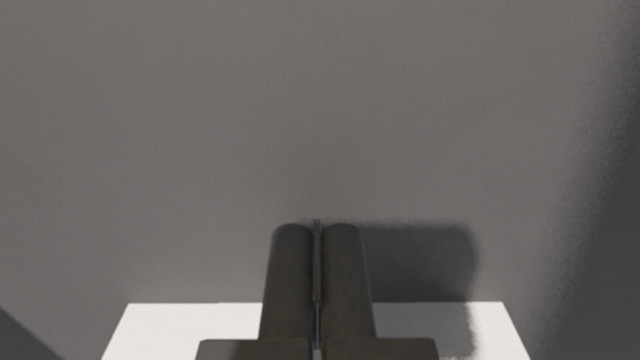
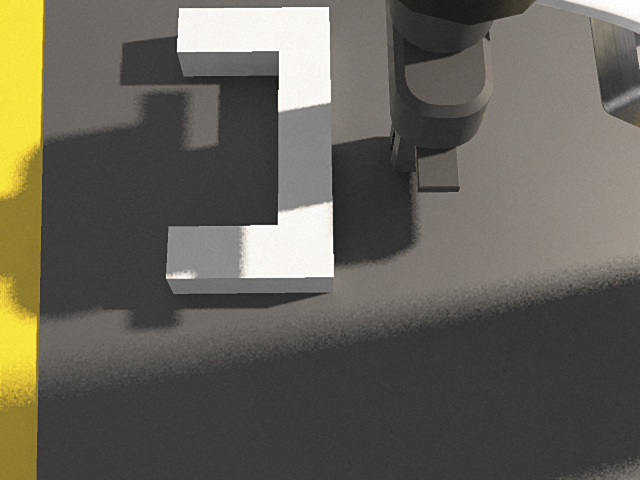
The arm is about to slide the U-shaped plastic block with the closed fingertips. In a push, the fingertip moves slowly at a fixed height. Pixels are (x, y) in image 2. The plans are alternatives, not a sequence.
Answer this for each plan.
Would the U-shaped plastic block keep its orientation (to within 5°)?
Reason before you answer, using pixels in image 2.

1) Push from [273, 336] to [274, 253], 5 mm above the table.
Center of mass: [273, 146]
The line of the push goes through the center of mass.
That leaves almost no lever to turn it.
Answer: Yes.

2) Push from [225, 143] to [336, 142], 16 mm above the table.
Center of mass: [273, 146]
The line of the push goes through the center of mass.
That leaves almost no lever to turn it.
Answer: Yes.
